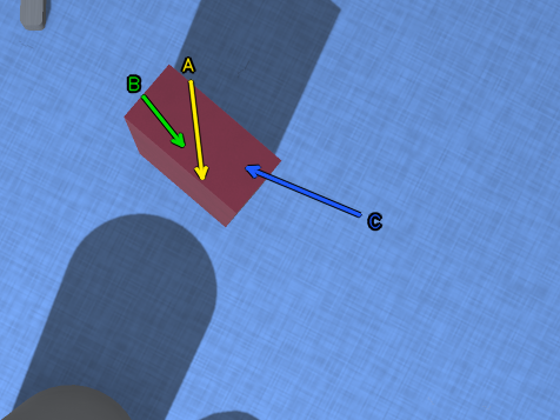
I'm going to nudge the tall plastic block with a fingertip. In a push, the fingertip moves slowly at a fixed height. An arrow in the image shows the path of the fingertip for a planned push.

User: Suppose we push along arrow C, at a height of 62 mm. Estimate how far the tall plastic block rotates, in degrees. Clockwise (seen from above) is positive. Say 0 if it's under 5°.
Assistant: 0

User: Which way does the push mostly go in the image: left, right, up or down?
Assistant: left

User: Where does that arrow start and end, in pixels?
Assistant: From (359, 214) to (248, 168)
